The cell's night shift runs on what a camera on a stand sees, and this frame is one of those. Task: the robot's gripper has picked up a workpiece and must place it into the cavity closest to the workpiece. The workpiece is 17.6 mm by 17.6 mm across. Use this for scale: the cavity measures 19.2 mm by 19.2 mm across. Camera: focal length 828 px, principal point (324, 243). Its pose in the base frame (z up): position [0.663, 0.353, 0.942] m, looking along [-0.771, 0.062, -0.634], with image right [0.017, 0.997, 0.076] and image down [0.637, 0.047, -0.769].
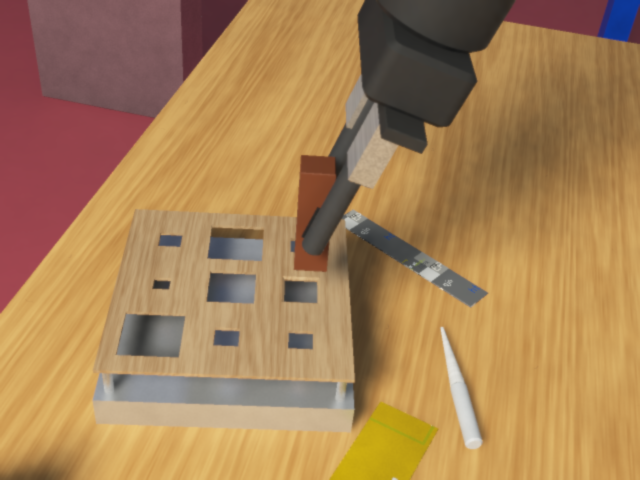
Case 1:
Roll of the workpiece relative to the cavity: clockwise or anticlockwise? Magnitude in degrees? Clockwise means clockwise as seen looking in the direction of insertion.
1° clockwise
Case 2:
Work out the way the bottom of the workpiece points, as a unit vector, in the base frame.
[0.05, 0.00, -1.00]
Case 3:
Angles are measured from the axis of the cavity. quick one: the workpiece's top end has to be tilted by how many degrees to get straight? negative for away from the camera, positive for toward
+3°
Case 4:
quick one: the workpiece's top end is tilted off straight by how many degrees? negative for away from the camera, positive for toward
-3°
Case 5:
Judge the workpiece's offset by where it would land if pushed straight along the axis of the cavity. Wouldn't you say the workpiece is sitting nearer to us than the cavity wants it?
Yes
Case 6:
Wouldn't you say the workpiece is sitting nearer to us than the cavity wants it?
Yes
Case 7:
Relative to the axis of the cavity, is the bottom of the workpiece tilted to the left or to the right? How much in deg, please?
0°
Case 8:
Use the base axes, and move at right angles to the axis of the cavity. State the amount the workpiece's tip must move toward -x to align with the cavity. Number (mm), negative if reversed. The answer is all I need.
11.7
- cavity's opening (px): (301, 289)
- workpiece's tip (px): (310, 261)
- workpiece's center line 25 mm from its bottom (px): (313, 223)
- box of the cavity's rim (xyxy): [284, 277, 317, 301]
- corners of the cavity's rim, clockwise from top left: (284, 277), (317, 279), (317, 301), (284, 300)
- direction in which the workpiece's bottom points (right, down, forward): [-0.07, 0.80, 0.60]
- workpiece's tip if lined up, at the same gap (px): (304, 247)
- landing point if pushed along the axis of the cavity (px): (306, 303)
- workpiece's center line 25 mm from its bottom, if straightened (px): (313, 225)
